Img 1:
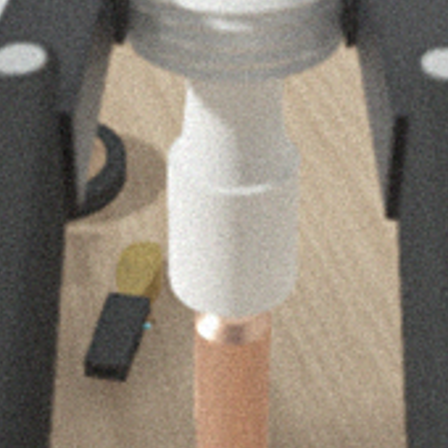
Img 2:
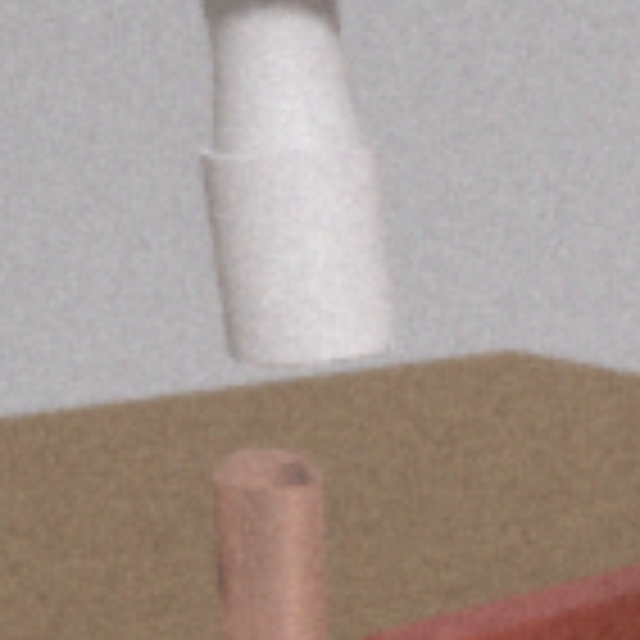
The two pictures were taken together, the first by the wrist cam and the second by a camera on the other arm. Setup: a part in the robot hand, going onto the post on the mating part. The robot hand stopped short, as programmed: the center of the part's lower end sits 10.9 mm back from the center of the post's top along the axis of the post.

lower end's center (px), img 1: [233, 276]
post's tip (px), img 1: [233, 305]
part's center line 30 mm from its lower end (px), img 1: [235, 84]
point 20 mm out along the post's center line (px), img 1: [235, 198]
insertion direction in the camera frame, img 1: [-0.03, 0.89, 0.46]
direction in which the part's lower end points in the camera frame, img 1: [-0.02, 0.93, 0.37]
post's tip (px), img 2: [266, 456]
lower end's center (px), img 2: [314, 347]
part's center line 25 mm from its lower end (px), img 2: [281, 82]
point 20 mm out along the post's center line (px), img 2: [257, 255]
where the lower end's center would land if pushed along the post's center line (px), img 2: [317, 454]
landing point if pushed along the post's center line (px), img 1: [232, 333]
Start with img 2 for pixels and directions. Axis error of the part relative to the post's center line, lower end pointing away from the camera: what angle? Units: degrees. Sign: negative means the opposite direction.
1
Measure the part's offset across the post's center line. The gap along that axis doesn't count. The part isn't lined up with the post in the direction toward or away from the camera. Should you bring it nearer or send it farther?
Nearer
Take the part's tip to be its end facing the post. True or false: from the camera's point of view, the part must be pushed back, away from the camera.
False
